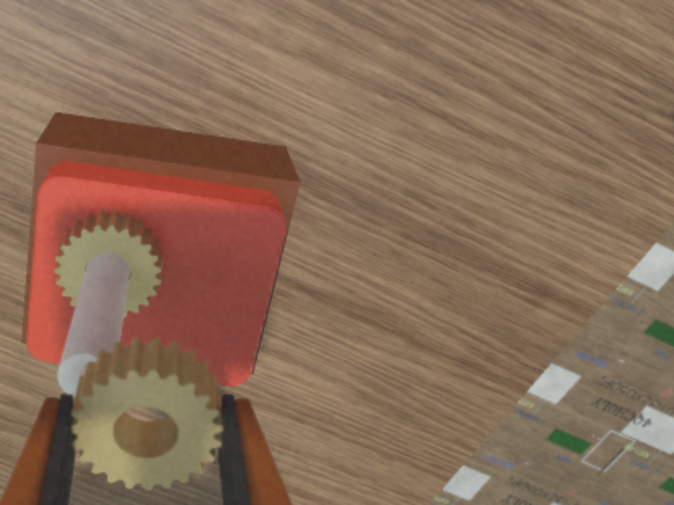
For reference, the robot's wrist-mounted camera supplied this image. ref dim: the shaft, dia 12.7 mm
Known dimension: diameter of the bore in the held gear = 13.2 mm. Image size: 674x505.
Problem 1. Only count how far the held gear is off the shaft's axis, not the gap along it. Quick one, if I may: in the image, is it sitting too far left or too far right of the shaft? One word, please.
right
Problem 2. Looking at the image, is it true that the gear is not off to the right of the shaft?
No
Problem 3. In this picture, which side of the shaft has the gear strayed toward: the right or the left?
It has strayed toward the right.
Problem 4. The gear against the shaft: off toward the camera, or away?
toward the camera
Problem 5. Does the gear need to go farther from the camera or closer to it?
Farther from the camera, by 2.2 mm.
